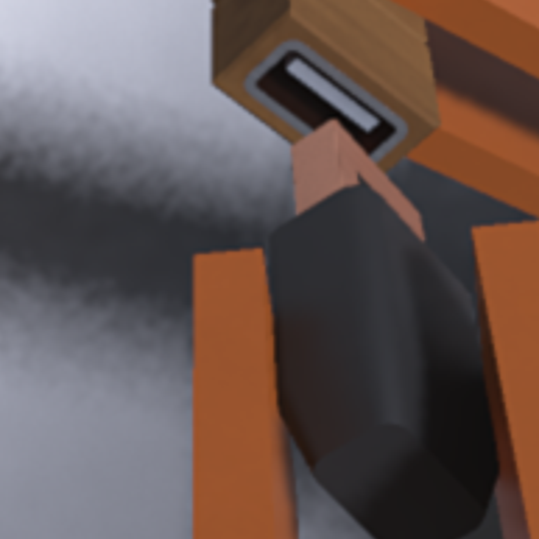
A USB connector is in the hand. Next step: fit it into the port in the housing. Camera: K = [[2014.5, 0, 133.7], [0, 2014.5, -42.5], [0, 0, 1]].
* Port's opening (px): (326, 106)
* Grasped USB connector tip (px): (355, 180)
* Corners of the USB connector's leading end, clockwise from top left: (288, 146), (334, 116), (420, 213), (376, 241)
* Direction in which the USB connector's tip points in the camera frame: [0.02, -0.48, 0.88]
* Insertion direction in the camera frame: [0.04, -0.49, 0.87]

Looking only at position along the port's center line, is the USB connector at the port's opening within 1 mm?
No
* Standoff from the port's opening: 11.0 mm
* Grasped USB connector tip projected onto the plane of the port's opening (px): (348, 105)

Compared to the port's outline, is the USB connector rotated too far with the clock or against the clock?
with

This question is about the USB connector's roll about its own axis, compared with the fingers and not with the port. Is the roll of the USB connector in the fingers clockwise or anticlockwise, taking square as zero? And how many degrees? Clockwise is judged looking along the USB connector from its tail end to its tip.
31° anticlockwise

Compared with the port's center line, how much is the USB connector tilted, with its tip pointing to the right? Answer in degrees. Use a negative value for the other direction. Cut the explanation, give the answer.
-1

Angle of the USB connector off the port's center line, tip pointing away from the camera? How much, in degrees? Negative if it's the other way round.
+1

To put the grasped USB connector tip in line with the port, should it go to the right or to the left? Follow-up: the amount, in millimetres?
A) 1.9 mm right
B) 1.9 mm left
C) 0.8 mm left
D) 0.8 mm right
B

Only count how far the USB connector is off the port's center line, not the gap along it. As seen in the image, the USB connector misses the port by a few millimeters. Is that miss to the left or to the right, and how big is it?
To the right, 1.9 mm

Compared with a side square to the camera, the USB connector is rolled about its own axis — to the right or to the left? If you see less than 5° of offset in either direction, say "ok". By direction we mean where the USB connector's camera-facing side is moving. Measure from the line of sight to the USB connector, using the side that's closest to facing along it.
Left
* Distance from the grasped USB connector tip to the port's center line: 1.9 mm
